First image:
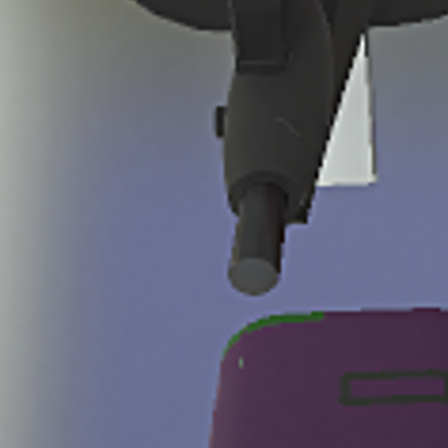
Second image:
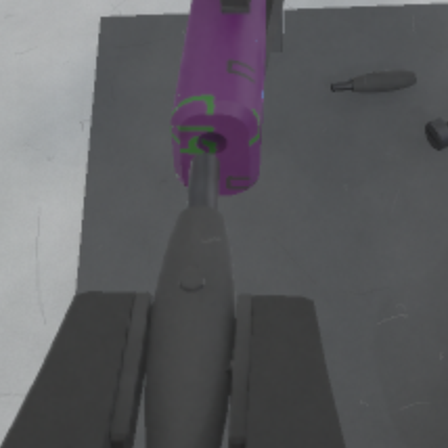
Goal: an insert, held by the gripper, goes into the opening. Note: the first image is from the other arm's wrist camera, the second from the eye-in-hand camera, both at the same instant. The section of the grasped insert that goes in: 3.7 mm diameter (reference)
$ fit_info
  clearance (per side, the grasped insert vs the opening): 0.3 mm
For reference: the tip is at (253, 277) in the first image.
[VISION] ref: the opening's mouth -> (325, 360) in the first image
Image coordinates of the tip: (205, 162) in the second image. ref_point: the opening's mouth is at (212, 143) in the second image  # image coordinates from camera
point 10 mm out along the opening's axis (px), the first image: (333, 257)
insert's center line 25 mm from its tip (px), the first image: (283, 79)
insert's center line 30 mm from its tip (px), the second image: (185, 413)
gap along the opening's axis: 8.4 mm
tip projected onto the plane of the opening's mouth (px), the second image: (211, 113)
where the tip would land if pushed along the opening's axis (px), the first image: (241, 365)
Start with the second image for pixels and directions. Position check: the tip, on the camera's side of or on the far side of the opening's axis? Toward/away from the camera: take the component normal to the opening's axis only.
camera's side
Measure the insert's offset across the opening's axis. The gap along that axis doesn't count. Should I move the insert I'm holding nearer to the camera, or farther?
I should move it farther.
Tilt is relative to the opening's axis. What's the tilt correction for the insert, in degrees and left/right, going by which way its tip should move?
2° right
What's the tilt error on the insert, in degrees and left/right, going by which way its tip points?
2° left
